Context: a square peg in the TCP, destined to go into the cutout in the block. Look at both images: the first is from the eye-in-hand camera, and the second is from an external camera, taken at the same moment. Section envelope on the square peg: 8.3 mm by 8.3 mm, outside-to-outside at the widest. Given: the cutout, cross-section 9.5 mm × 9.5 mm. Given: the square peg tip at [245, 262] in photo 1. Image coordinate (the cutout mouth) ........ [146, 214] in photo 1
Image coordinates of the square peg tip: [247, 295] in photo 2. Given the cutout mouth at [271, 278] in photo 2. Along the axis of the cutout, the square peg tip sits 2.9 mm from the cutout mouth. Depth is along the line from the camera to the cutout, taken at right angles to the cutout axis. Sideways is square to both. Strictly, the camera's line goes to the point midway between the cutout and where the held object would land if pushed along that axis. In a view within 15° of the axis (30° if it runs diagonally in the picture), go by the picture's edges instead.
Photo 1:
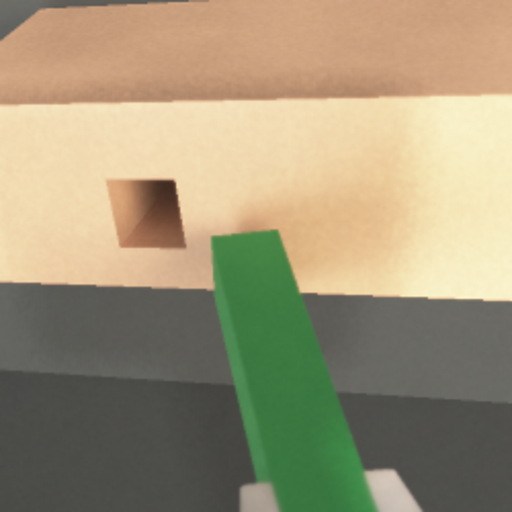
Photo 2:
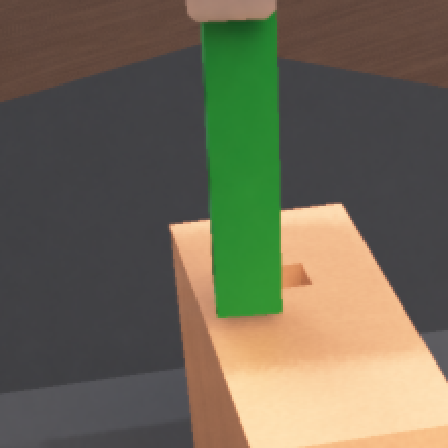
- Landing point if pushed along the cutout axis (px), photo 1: [252, 251]
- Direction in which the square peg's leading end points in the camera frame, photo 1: [-0.10, -0.62, 0.78]
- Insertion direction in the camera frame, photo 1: [0.32, -0.64, 0.70]
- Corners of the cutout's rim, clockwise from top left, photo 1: [105, 178], [175, 179], [186, 248], [119, 247]
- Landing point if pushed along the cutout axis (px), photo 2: [249, 316]
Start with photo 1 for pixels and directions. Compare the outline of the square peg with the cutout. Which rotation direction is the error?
Clockwise
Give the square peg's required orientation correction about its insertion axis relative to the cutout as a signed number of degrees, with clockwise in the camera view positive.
-4.5°
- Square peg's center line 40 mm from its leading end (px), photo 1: [297, 442]
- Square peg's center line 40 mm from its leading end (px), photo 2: [238, 52]
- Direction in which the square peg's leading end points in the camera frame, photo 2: [-0.10, 0.73, 0.67]
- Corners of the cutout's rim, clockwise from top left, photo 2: [231, 272], [301, 262], [312, 284], [241, 294]
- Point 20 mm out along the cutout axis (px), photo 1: [85, 292]
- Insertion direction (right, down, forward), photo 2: [0.04, 0.95, 0.32]
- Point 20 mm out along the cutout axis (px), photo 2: [257, 136]
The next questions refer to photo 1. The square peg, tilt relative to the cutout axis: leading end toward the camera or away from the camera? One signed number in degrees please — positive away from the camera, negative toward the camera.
16.7
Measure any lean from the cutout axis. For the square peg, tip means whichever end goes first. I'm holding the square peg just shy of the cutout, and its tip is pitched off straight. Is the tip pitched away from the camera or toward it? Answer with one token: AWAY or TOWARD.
AWAY
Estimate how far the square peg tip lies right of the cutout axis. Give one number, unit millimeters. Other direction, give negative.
13.5
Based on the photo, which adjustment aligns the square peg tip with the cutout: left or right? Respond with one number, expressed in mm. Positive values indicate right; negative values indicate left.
-13.5
